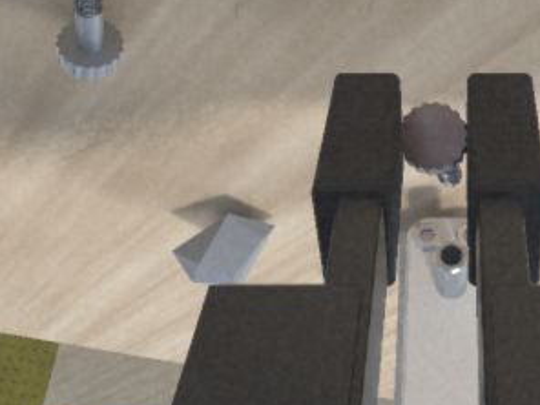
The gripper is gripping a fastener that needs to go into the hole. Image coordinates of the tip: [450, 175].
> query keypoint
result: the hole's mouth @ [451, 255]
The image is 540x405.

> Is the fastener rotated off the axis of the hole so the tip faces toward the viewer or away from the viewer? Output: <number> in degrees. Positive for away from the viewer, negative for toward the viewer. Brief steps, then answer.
Tip at [450, 175]
20 mm back along its center line: [436, 145]
If it were straight, that would be at [450, 111]
The difference has a component of 31.3 px toward the viewer
At about 6.07 px/mm, that's 31.3 / 6.07 = 5.2 mm
Its rear end leans asin(5.2 / 20) = 15° that way, so its tip points away from the viewer
=> 15
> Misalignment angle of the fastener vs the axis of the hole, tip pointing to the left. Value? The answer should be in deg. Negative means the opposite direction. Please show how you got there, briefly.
Tip at [450, 175]
20 mm back along its center line: [436, 145]
If it were straight, that would be at [450, 111]
The difference has a component of 13.5 px to the left
At about 7.04 px/mm, that's 13.5 / 7.04 = 1.9 mm
Its rear end leans asin(1.9 / 20) = 5° that way, so its tip points to the right
=> -5
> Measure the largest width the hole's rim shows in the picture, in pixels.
22 px
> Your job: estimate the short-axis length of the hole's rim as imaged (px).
21 px
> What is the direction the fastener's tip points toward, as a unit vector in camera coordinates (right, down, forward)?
[0.10, 0.30, 0.95]
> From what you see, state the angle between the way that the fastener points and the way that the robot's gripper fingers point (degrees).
54°
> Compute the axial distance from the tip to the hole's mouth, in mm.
34.6 mm
